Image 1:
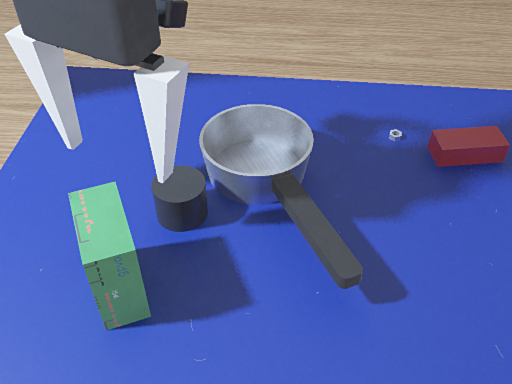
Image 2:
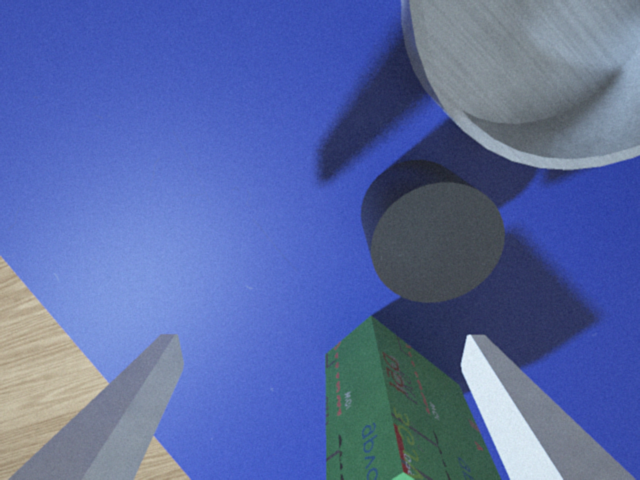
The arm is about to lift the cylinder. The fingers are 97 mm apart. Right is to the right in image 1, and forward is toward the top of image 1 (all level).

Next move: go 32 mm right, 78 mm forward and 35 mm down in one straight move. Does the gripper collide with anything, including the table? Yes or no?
Yes
